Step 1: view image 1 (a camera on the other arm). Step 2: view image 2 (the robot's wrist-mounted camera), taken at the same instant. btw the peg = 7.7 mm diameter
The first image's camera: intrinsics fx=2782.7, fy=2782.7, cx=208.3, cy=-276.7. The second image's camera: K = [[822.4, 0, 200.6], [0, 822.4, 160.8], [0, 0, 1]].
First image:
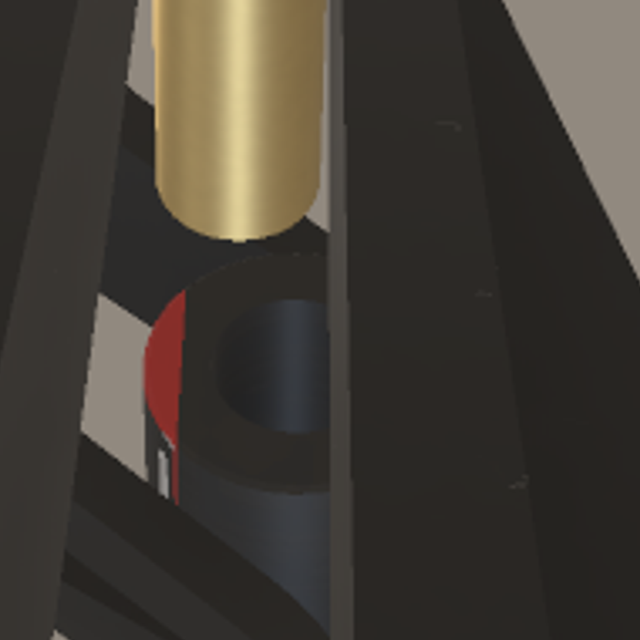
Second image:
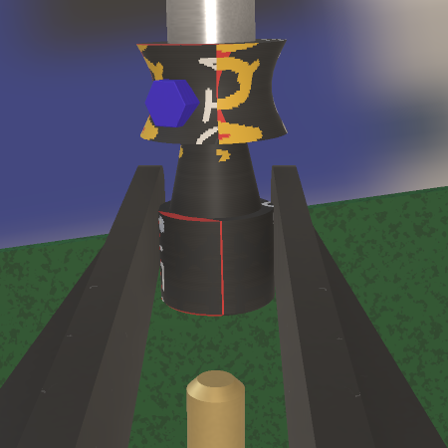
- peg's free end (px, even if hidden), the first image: (238, 197)
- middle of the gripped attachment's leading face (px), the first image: (295, 364)
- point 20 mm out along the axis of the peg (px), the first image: (236, 457)
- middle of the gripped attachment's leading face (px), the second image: (218, 296)
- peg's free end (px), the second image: (215, 378)
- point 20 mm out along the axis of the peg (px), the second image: (215, 232)
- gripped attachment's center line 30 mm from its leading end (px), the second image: (212, 69)
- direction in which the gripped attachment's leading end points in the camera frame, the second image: [0.03, 0.98, 0.18]
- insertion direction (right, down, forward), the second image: [0.01, 0.98, 0.20]
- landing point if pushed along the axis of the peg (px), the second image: (218, 367)
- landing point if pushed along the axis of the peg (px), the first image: (299, 226)
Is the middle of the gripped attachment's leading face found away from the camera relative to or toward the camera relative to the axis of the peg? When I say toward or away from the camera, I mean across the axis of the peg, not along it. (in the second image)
away
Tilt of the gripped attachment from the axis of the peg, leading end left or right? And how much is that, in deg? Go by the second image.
right, 1.2°
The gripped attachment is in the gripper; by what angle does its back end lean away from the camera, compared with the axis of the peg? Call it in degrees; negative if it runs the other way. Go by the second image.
+1.3
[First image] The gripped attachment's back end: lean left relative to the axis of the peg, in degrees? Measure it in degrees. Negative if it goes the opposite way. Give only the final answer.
-0.3
